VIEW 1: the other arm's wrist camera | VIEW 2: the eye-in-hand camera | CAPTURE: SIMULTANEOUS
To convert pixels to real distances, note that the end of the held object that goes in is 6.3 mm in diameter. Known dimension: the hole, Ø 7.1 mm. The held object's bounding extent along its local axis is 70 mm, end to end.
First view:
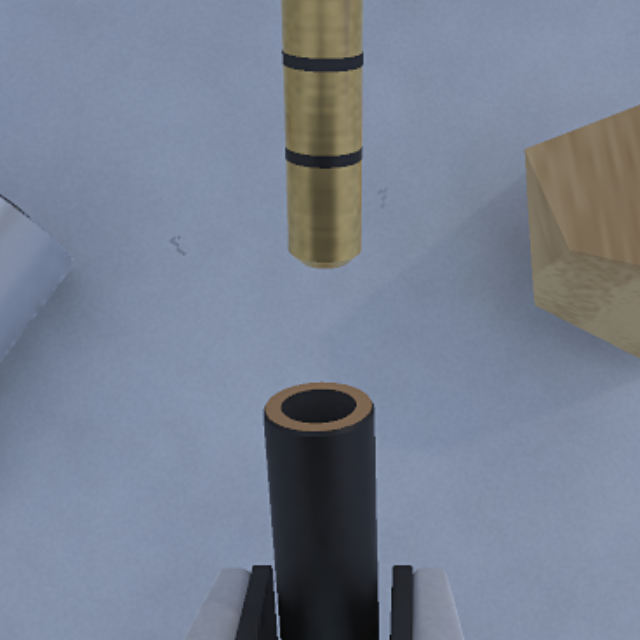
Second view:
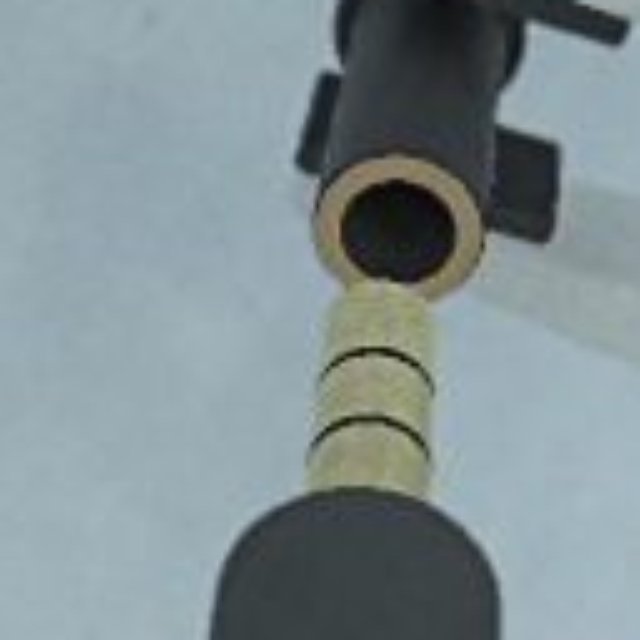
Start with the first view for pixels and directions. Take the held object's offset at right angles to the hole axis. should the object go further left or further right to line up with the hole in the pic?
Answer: further left

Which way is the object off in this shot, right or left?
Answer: It's off to the right.

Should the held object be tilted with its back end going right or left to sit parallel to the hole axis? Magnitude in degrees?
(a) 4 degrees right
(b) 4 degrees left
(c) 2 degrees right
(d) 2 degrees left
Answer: d

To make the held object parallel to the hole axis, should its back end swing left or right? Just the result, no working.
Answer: left

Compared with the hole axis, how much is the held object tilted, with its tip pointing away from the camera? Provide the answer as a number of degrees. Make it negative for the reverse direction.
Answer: 2

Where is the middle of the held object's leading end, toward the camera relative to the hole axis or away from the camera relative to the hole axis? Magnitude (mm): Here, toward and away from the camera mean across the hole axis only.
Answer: 0.2 mm away
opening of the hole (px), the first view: (318, 405)
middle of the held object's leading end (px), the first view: (324, 259)
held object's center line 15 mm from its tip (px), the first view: (323, 83)
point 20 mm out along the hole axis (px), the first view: (308, 195)
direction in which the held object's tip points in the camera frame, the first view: [-0.03, 0.87, 0.50]
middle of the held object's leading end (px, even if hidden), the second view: (380, 324)
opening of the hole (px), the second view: (398, 232)
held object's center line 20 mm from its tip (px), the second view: (366, 504)
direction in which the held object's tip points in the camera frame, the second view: [0.02, -0.44, 0.90]
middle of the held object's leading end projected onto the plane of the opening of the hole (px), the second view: (398, 214)
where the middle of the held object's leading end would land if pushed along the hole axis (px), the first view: (331, 404)

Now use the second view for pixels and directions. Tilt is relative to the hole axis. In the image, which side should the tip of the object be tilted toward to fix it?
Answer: Right

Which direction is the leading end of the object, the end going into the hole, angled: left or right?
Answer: left
